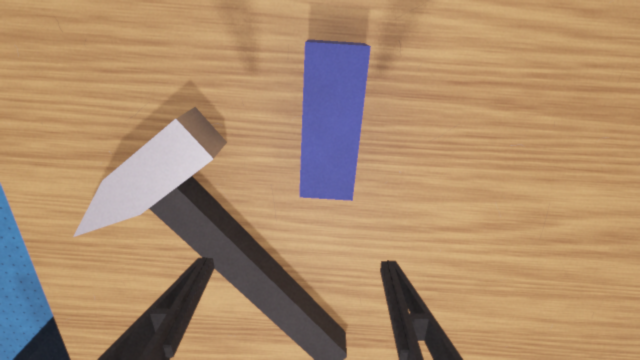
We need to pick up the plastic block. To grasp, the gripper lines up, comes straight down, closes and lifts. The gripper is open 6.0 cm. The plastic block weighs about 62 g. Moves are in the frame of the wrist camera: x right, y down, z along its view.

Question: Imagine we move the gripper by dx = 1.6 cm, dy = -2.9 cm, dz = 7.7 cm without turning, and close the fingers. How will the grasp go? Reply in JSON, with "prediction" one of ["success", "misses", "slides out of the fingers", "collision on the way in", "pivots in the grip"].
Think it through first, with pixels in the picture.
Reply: Open fingertips: (282, 182) and (382, 183)
Their height above the table: 1.4 cm
Way in: clear.
The fingers overlap it by 1.4 cm from their tips.
Width at the pads: 3.0 cm
Once gripped, the pads press on it head-on.
Weight: about 62 g
Center of mass: (331, 122), 3.7 cm horizontally from the middle of where it's gripped
The pads can hold that.
Answer: {"prediction": "success"}

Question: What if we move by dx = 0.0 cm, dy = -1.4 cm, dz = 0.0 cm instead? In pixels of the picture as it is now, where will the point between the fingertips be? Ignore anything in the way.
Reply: (296, 224)

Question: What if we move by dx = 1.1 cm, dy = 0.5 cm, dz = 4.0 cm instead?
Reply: (325, 253)
